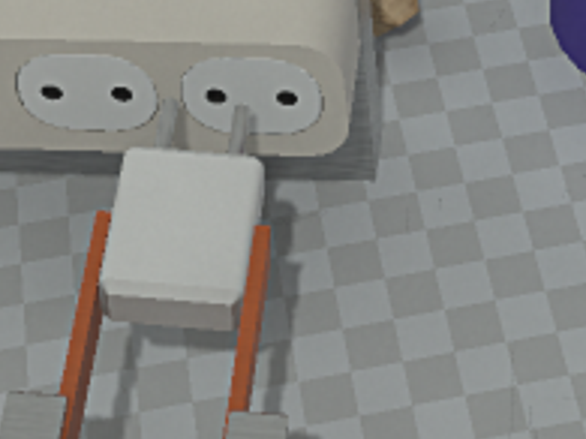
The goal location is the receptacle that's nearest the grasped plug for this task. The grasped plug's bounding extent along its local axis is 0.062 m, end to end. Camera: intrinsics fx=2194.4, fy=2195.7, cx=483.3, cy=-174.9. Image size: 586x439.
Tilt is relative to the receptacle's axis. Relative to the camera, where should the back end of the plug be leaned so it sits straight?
Toward the camera

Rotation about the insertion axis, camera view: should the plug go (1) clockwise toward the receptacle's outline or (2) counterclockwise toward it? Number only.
2

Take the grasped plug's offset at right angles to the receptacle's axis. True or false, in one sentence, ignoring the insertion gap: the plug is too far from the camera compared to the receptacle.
False, it is not too far from the camera.

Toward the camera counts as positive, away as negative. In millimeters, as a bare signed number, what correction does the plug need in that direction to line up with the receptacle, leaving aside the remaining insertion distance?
-2

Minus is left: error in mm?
-11 mm
